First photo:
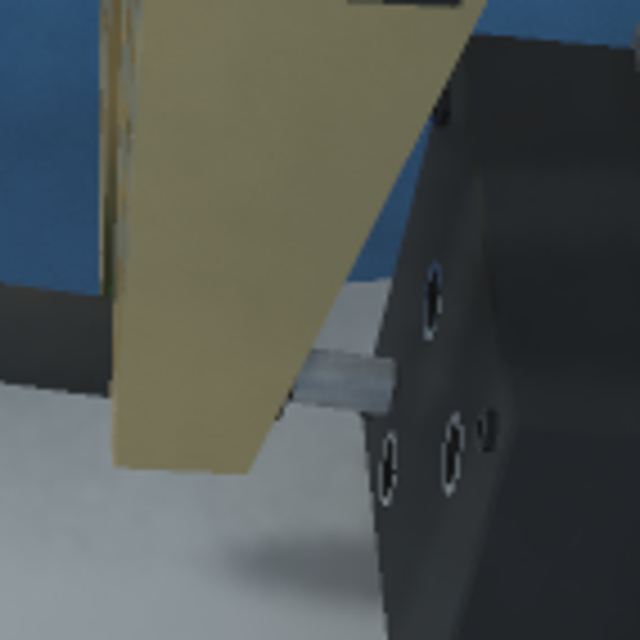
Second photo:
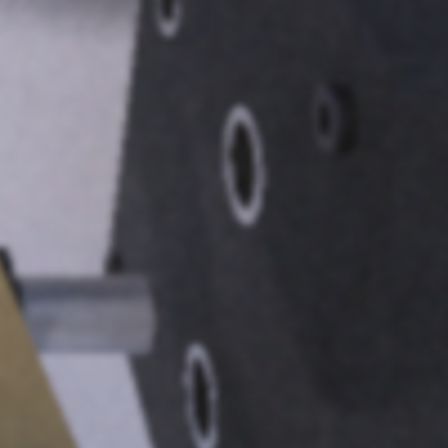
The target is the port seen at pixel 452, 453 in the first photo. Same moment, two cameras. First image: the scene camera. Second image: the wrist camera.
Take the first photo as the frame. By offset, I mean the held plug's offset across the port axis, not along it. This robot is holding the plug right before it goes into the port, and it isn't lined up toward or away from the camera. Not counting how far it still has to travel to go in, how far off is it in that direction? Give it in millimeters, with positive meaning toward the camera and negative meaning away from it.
-6.7 mm
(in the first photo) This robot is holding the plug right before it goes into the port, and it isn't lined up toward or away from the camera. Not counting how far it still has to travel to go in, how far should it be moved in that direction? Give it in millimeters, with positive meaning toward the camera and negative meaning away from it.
+6.7 mm
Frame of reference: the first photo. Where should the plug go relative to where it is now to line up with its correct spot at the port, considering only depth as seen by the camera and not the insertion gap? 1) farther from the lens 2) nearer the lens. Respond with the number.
2
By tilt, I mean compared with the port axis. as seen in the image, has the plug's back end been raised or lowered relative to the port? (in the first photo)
it's been raised.
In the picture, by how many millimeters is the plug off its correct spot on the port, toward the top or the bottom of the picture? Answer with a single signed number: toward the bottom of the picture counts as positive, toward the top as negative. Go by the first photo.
-5.7 mm
